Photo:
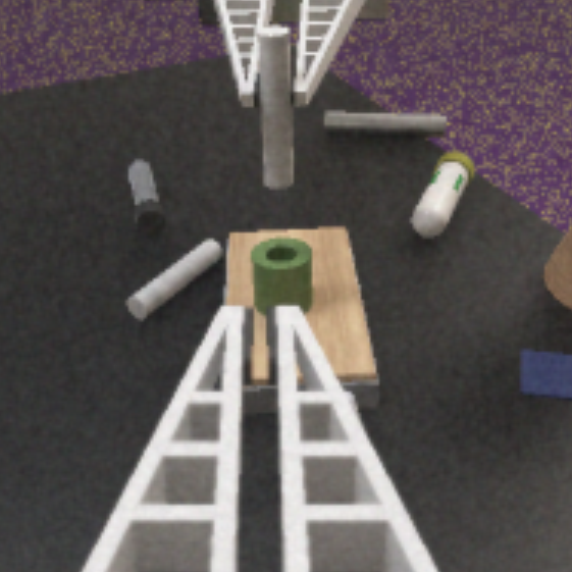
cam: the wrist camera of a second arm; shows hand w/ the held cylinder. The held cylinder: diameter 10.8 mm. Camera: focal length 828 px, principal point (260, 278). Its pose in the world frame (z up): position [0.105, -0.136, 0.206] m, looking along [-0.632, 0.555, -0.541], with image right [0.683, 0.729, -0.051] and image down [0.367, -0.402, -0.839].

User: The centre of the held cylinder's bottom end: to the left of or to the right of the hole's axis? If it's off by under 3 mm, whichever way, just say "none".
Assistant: none
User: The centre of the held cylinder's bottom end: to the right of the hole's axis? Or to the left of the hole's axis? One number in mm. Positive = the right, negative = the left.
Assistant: 0.3
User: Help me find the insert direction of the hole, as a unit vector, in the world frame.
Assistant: [0.00, 0.00, -1.00]
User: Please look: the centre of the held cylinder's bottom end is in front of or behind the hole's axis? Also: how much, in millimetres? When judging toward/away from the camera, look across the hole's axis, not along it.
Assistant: Hard to tell from this view: probably between 5.0 mm in front and 5.0 mm behind. A closer look or another angle would help.
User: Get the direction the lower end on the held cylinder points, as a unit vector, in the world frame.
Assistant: [0.00, 0.00, -1.00]
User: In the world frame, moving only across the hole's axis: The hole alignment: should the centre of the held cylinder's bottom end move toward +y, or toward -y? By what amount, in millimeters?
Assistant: 0.1 mm -y
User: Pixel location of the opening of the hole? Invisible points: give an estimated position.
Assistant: (281, 252)
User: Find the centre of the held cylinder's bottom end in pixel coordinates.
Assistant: (279, 182)
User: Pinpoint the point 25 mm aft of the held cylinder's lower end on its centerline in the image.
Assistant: (276, 118)
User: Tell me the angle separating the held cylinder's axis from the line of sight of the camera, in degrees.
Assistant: 64
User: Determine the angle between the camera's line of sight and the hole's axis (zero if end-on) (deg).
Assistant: 59
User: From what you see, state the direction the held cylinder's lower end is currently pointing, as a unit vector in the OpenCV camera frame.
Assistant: [0.05, 0.84, 0.54]
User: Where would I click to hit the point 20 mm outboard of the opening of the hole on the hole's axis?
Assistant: (279, 207)
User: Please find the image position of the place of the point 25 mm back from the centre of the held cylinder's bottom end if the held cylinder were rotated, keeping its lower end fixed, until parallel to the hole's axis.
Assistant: (276, 118)
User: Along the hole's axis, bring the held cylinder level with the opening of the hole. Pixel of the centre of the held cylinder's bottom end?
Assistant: (282, 252)
